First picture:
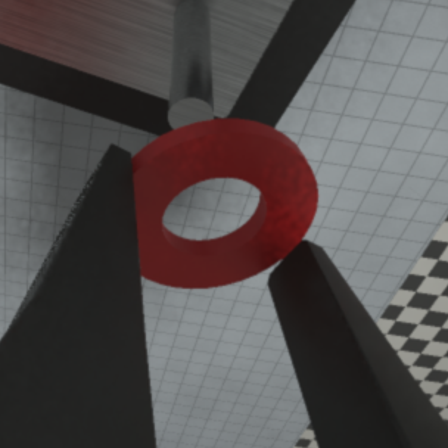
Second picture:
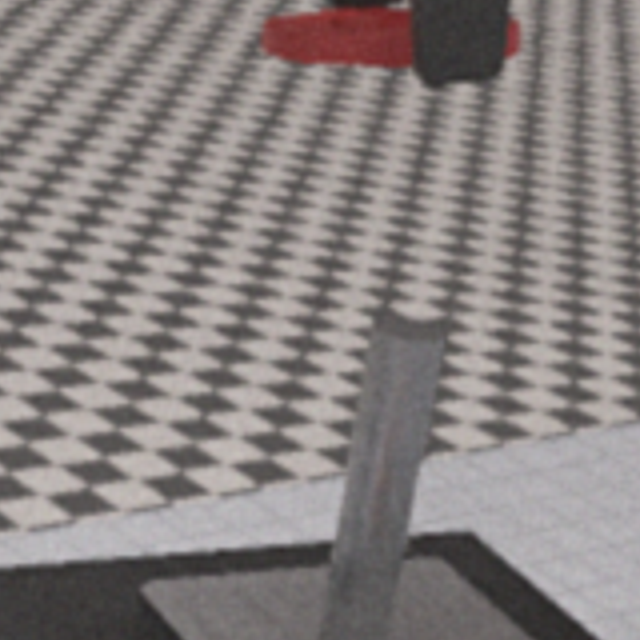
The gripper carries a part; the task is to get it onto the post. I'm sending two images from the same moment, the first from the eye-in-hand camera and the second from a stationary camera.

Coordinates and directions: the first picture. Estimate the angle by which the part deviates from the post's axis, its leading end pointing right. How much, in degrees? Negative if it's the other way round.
-11
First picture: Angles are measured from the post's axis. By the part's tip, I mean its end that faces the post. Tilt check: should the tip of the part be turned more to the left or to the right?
right
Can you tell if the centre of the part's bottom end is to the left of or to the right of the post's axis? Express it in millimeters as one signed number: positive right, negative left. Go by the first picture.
4.0
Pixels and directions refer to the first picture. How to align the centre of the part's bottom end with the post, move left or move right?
Left
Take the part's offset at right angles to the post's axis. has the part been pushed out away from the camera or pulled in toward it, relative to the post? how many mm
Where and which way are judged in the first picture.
pulled in toward the camera, 12.4 mm
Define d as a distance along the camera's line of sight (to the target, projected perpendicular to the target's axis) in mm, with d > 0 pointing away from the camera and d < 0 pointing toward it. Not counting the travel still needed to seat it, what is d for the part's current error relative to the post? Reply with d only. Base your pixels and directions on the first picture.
-12.4
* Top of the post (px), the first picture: (190, 117)
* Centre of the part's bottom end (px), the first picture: (209, 203)
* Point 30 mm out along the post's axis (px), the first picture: (190, 191)
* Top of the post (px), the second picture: (408, 328)
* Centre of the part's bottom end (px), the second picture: (392, 51)
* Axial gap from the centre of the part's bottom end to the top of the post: 47.4 mm
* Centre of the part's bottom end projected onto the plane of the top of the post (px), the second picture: (344, 333)
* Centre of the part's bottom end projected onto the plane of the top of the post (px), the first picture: (206, 76)
